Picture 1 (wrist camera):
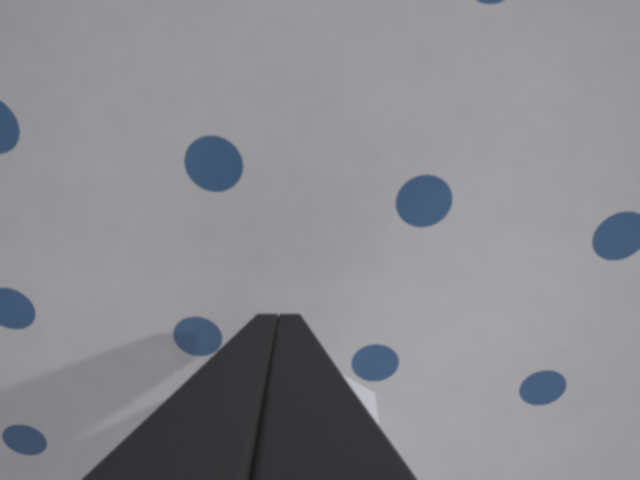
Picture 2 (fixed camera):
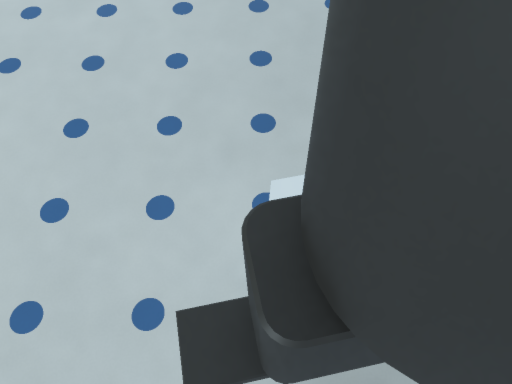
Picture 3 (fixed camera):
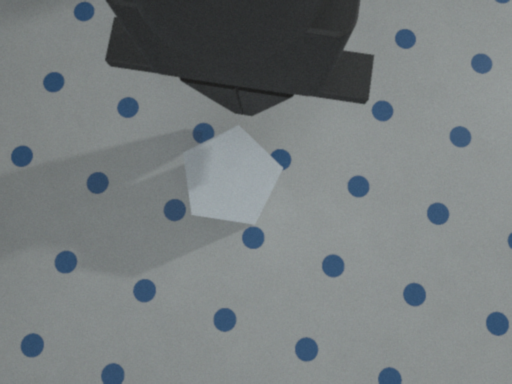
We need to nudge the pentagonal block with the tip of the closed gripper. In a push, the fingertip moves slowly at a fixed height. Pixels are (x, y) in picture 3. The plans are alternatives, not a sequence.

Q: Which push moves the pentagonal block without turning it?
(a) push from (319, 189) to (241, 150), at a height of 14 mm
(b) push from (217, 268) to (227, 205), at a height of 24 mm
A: (b)

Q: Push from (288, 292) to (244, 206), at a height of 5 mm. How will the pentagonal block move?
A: It slides along with almost no turn.

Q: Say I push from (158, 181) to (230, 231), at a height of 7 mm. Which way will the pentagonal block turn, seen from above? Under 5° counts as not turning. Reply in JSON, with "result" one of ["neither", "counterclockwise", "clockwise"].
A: {"result": "counterclockwise"}

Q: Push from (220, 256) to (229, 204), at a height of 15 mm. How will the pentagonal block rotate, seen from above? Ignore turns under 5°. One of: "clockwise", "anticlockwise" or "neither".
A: neither

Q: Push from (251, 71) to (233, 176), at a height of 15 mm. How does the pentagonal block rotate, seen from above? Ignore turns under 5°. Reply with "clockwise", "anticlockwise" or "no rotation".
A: no rotation

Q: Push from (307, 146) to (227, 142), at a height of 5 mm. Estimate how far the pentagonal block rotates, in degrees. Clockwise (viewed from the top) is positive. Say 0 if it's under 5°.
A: -33

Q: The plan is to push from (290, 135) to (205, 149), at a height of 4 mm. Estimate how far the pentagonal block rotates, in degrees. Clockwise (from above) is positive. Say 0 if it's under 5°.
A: -42

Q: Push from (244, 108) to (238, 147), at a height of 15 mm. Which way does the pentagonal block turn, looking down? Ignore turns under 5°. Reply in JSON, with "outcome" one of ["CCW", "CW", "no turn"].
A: {"outcome": "no turn"}

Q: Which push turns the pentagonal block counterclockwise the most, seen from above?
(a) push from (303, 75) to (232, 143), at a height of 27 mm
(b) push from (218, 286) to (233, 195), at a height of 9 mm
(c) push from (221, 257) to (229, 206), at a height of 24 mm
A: (a)
